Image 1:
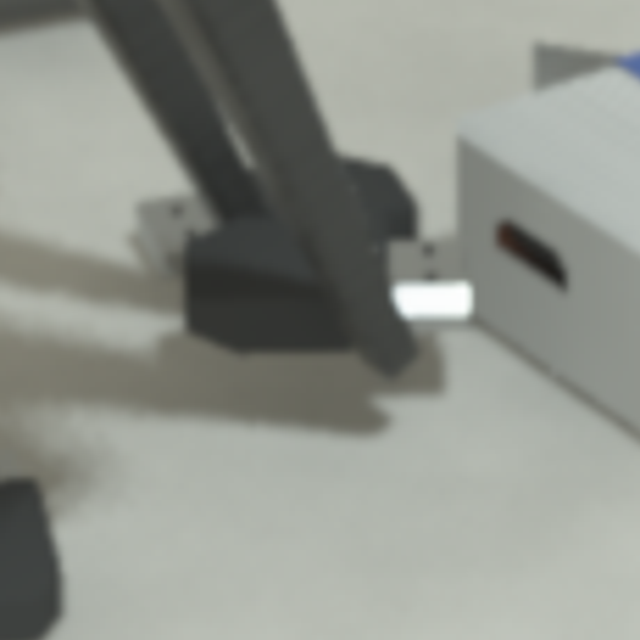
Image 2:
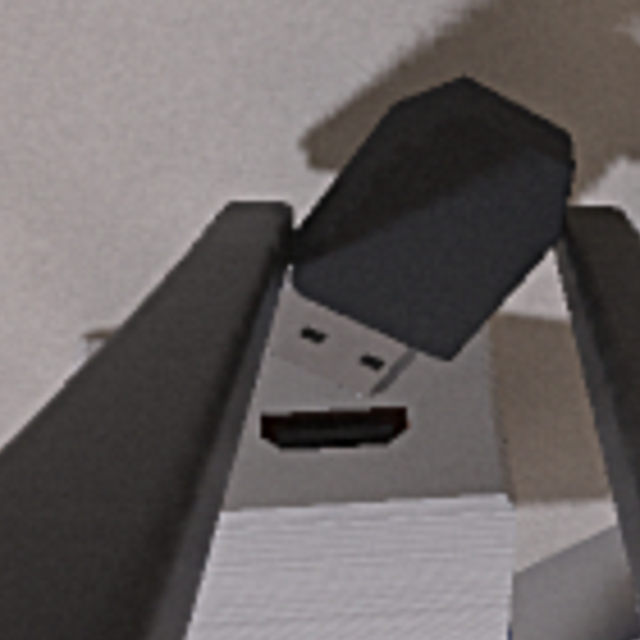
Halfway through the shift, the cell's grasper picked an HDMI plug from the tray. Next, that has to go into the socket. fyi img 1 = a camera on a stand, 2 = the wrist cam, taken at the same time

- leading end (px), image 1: (467, 279)
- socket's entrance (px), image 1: (531, 252)
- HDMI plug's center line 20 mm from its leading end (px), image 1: (291, 284)
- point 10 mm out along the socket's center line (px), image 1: (460, 276)
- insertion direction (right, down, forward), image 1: [0.83, -0.25, 0.50]
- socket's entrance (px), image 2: (334, 428)
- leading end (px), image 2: (319, 360)
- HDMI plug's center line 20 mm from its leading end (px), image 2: (438, 218)
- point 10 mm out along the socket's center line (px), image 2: (332, 357)
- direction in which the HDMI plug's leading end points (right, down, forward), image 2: [-0.55, 0.69, 0.47]
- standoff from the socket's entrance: 9.8 mm
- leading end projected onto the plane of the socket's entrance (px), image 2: (322, 430)
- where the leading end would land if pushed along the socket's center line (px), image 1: (538, 255)
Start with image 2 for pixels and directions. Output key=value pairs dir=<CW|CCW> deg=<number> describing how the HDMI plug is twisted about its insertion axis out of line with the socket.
dir=CW deg=5.4
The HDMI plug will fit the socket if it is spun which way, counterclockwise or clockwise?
counterclockwise
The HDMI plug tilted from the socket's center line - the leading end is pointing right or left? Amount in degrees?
32.2° left
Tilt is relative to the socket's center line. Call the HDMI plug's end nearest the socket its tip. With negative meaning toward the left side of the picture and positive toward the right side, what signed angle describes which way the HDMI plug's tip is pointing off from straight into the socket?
-32.2°
